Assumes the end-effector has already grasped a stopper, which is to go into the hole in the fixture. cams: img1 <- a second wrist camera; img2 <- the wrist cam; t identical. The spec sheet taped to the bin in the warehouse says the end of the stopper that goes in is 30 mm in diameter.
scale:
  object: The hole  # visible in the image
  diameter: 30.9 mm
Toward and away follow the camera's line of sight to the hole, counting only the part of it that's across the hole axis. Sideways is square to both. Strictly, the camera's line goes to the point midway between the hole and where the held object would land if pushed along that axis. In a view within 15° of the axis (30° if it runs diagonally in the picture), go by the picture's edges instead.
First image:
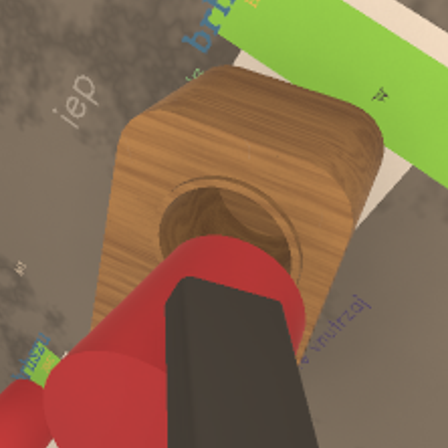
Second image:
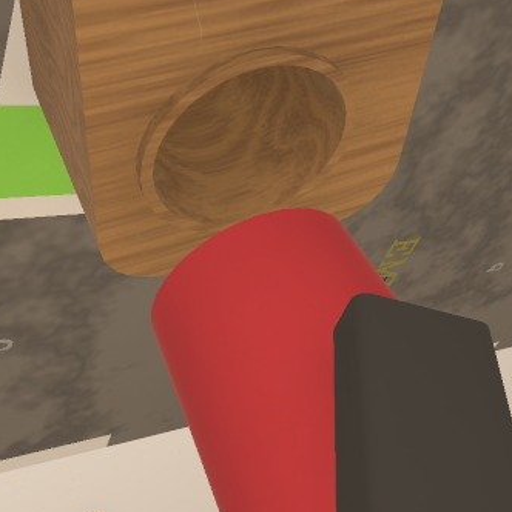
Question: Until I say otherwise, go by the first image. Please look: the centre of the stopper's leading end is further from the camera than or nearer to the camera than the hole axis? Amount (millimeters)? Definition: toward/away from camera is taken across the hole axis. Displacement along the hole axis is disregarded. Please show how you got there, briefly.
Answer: The first image: leading end at (229, 303), hole at (221, 251)
The second image: leading end at (253, 284), hole at (253, 150)
Let g be the gap along the axis, d the offset away from the first image's camera, and s the offset to the right in the first image
s ≈ 7.0 mm
In the first image it looks 6.8 mm out along the axis: 0.61 g + 0.79 d - 0.03 s = 6.8
In the second image it looks 15.2 mm out along the axis: 0.77 g - 0.48 d - 0.41 s = 15.2
Solving: g = 19.6 mm, d = -6.2 mm
Answer: 6.2 mm nearer

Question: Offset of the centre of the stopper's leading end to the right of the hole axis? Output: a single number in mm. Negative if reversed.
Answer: 7.0
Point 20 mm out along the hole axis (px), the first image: (183, 302)
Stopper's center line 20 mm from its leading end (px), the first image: (184, 372)
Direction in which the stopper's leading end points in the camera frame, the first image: [0.45, -0.40, 0.80]
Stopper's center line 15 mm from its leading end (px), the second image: (303, 376)
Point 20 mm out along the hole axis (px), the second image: (314, 248)
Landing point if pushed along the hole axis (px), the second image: (199, 183)
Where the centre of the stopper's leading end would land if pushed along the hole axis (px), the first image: (262, 251)
